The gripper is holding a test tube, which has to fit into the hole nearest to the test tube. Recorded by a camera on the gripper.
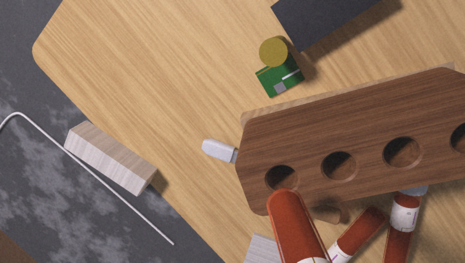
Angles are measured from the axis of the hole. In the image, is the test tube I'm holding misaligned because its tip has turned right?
No
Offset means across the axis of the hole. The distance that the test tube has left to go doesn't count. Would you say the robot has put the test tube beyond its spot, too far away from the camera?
No
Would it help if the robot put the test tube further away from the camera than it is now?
Yes
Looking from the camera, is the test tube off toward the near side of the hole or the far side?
Near side
